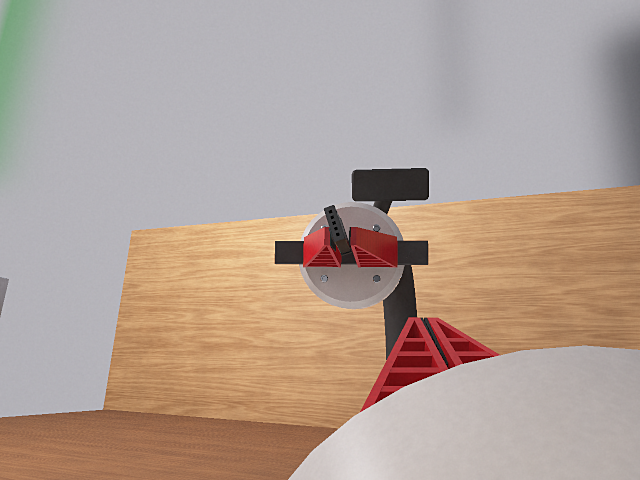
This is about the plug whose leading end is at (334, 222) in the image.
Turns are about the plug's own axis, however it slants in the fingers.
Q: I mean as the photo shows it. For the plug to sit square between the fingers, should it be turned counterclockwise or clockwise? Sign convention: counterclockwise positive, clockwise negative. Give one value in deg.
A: -18.7
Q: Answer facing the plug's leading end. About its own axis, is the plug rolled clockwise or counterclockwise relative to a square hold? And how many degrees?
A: Counterclockwise, 18.7 degrees
